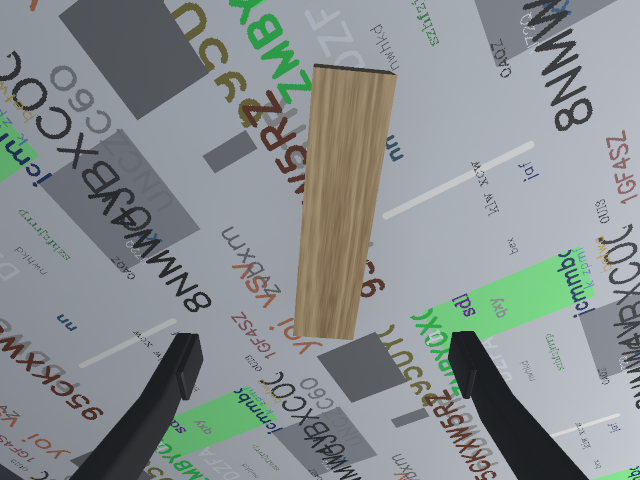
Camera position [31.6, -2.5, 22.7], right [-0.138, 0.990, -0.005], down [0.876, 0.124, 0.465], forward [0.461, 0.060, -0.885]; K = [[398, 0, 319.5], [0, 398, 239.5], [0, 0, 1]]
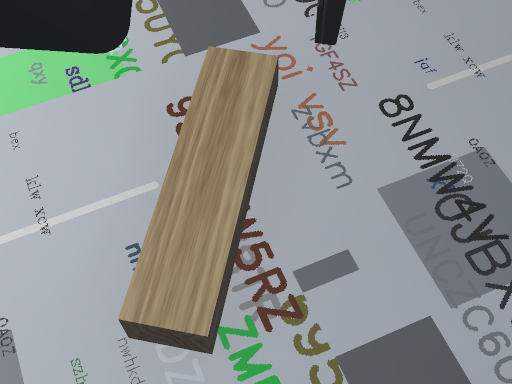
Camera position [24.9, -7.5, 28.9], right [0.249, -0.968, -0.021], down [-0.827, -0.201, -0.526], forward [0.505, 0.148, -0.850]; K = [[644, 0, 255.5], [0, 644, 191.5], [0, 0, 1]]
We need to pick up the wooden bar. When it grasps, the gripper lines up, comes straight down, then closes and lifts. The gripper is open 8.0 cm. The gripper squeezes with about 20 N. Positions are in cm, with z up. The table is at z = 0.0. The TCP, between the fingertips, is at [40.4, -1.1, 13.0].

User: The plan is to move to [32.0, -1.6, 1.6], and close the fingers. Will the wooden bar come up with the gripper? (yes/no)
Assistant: no

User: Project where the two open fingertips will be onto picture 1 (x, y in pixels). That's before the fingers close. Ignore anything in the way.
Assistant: [255, 44] and [423, 42]

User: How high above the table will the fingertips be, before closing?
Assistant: 1.6 cm

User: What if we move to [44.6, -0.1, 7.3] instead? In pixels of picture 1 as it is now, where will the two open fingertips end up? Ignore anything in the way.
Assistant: [253, 332] and [414, 331]

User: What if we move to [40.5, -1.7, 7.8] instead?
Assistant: [219, 263] and [402, 261]

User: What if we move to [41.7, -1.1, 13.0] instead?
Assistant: [201, 373] and [439, 371]

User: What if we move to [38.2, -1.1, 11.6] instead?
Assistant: [212, 265] and [457, 263]

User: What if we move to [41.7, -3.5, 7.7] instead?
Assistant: [179, 279] and [356, 278]

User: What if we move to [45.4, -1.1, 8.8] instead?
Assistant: [225, 363] and [394, 362]

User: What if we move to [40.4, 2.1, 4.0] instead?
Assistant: [308, 233] and [460, 232]

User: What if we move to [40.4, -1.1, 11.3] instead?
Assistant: [214, 313] and [436, 311]
